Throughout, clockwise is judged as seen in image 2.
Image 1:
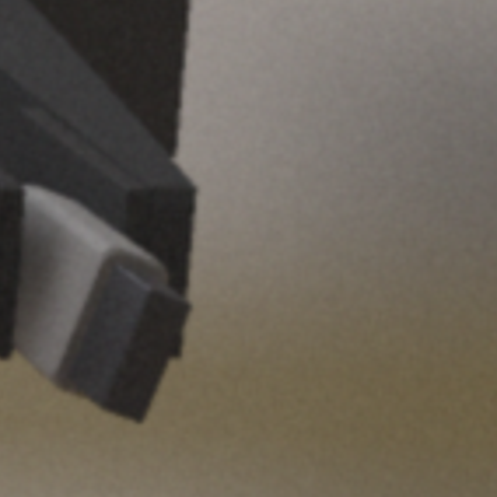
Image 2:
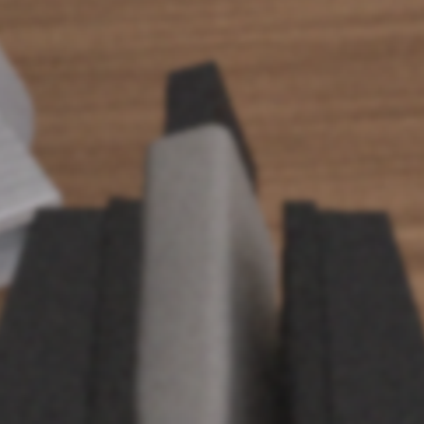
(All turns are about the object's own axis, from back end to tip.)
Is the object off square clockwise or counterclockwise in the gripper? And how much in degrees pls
Counterclockwise, 19.0°
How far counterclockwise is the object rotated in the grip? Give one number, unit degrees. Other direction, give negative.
19.0
